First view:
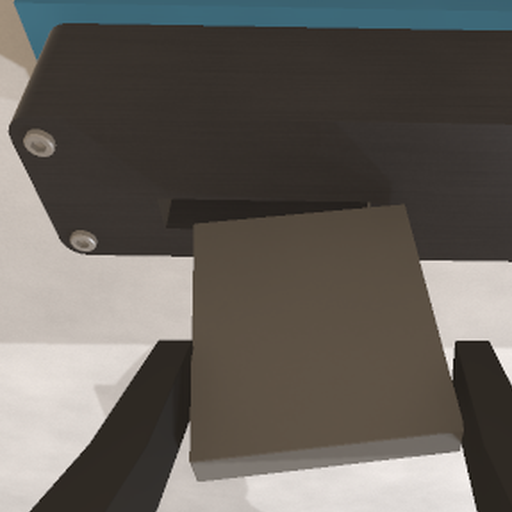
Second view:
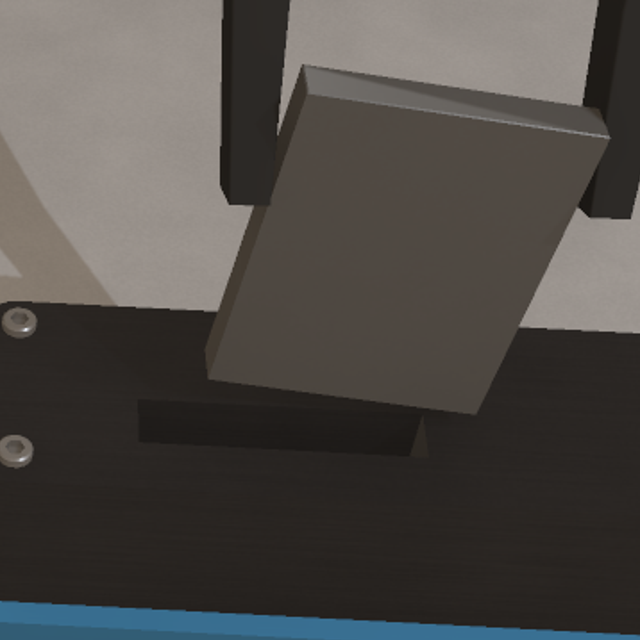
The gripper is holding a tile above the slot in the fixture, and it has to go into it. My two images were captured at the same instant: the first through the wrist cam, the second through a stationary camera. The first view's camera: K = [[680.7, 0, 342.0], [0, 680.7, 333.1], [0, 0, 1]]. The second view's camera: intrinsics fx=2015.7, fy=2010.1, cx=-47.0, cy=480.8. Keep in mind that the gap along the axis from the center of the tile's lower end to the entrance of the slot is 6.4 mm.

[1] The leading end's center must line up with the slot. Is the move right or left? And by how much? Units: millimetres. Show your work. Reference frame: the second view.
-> Leading end at (339, 382), slot at (281, 428)
Gap along the axis ≈ 6.4 mm
Pushed straight in, it lands at (332, 411)
Its miss has a component of 45.5 px right
Scale that way ≈ 6.67 px/mm
Offset = 45.5 / 6.67 = 6.8 mm
Answer: left, 6.8 mm
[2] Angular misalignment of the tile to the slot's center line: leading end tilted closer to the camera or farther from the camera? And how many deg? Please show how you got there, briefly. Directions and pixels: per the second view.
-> Leading end at (339, 382)
50 mm back along its center line: (451, 111)
If it were straight, that would be at (406, 124)
The difference has a component of 24.5 px farther from the camera
At about 4.77 px/mm, that's 24.5 / 4.77 = 5.1 mm
Its rear end leans asin(5.1 / 50) = 6° that way, so its leading end points closer to the camera
Answer: closer, 6 deg
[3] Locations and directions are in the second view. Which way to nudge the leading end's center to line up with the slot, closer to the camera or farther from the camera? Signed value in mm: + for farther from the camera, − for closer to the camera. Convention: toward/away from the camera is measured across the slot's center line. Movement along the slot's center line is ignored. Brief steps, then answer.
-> The second view: leading end at (339, 382), slot at (281, 428)
The first view: leading end at (301, 225), slot at (265, 215)
Let g be the gap along the axis, d the offset away from the second view's camera, and s the offset to the right in the second view
s ≈ 6.8 mm
In the second view it looks 8.5 mm out along the axis: 0.68 g + 0.73 d - 0.01 s = 8.5
In the first view it looks 1.1 mm out along the axis: 0.72 g - 0.69 d + 0.06 s = 1.1
Solving: g = 6.5 mm, d = 5.7 mm
Answer: -5.7
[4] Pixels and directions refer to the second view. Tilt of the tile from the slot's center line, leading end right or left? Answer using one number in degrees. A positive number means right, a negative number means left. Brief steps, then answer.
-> Leading end at (339, 382)
50 mm back along its center line: (451, 111)
If it were straight, that would be at (406, 124)
The difference has a component of 42.3 px right
At about 7.72 px/mm, that's 42.3 / 7.72 = 5.5 mm
Its rear end leans asin(5.5 / 50) = 6° that way, so its leading end points left
Answer: -6
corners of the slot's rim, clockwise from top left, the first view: (156, 198), (370, 202), (368, 231), (165, 228)
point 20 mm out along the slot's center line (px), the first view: (257, 291)
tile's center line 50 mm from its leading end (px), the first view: (328, 446)
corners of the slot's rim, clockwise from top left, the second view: (137, 399), (422, 414), (428, 457), (138, 442)
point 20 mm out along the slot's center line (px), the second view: (302, 335)
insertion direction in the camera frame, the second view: [-0.03, 0.64, 0.76]
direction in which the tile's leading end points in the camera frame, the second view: [-0.16, 0.69, 0.71]
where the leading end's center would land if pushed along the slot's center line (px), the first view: (302, 202)
